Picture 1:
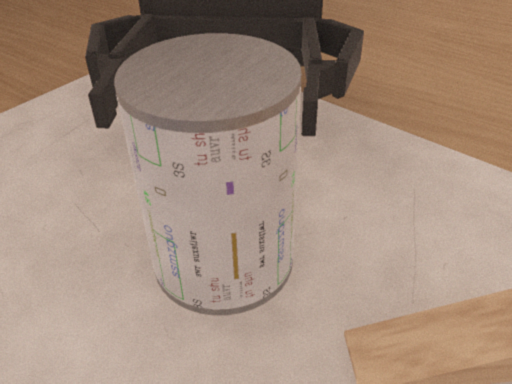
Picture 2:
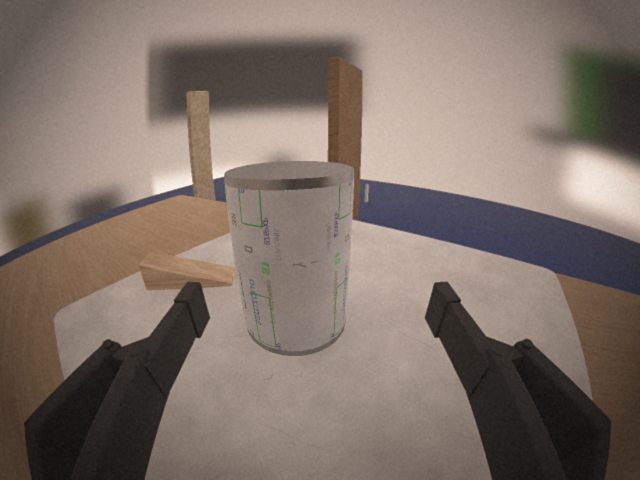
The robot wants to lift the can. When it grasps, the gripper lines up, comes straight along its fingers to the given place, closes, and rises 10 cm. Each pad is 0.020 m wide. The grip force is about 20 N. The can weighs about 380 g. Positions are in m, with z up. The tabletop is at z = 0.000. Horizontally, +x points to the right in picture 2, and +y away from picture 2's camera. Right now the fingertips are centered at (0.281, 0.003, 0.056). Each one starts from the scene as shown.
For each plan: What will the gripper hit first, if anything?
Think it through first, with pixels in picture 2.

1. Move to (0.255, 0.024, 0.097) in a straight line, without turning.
Path of the gripper's tip: (317, 305) to (263, 205)
Height above the table: 0.056 m to 0.097 m
Nothing is in the way.
Answer: Nothing

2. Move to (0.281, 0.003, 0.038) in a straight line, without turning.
Path of the gripper's tip: (317, 305) to (317, 331)
Height above the table: 0.056 m to 0.038 m
Nothing is in the way.
Answer: Nothing
